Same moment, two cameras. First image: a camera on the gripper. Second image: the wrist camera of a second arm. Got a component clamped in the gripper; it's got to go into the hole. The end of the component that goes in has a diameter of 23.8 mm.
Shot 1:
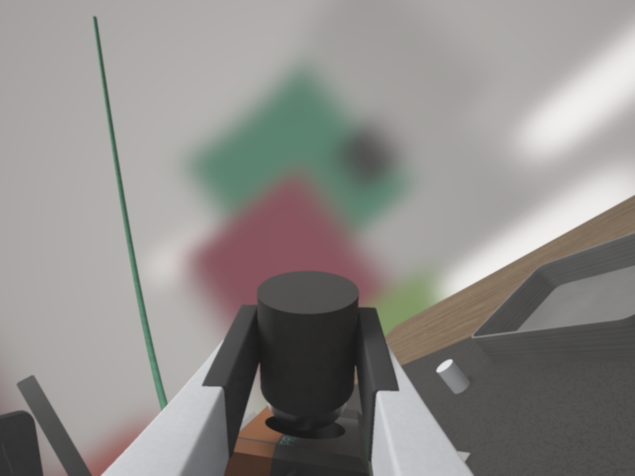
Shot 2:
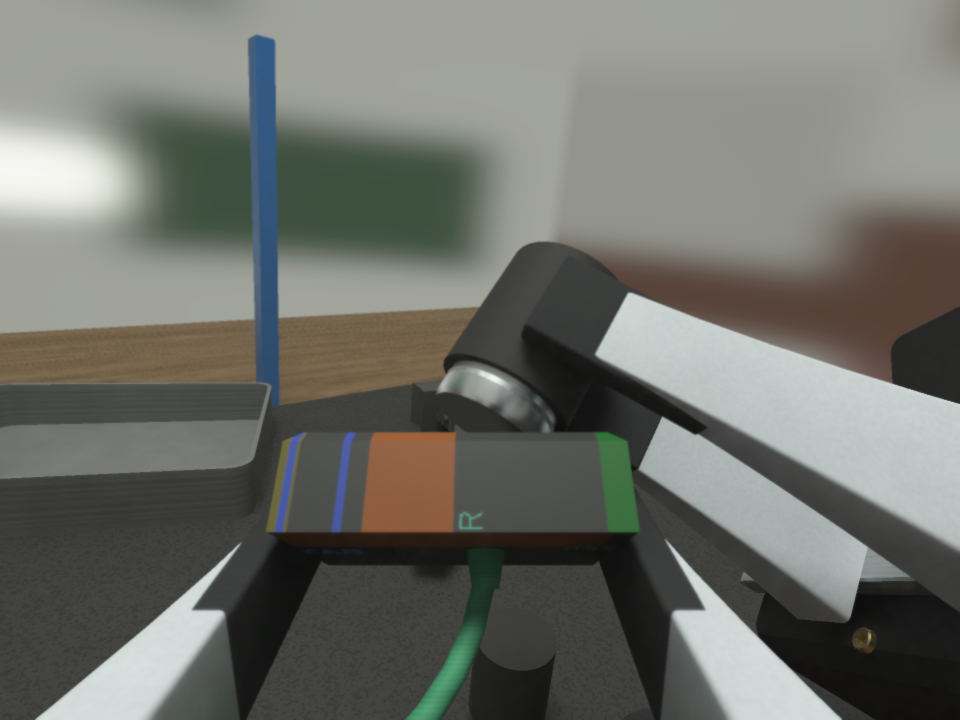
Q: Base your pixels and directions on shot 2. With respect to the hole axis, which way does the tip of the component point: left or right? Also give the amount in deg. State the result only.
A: 30 degrees left
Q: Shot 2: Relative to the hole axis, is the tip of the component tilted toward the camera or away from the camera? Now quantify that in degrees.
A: 2 degrees away
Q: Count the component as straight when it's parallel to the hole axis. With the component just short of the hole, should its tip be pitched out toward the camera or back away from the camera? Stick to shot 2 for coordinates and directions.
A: Out toward the camera
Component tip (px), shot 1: (307, 400)
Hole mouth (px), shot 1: (305, 425)
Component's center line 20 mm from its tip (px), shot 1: (307, 342)
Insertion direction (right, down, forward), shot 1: [-0.11, 0.97, -0.23]
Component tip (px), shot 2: (485, 426)
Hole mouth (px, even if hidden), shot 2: (485, 461)
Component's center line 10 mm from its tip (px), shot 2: (509, 385)
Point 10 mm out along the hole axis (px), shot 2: (484, 412)
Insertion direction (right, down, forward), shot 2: [0.00, 0.88, -0.47]
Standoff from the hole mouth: 6.9 mm
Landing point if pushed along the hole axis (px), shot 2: (485, 461)
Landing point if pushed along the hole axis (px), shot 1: (304, 425)
